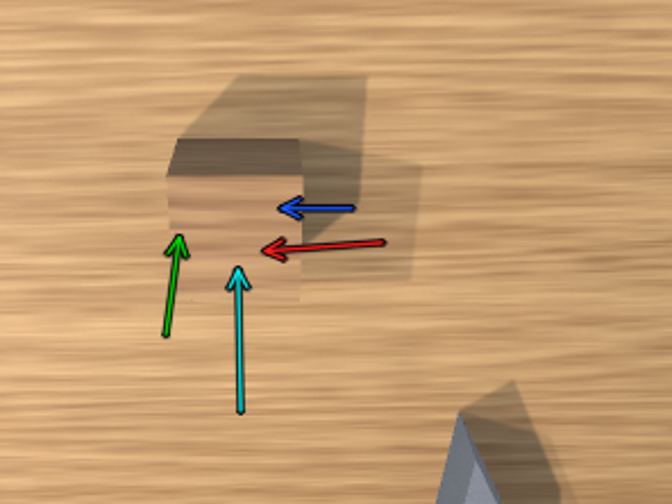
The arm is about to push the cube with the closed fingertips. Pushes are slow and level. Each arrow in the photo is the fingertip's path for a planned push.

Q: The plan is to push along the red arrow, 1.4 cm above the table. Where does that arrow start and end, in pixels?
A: From (382, 242) to (265, 251)

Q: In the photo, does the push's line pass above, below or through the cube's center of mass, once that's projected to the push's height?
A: Below it

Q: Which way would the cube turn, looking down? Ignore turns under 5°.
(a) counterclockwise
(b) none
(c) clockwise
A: c
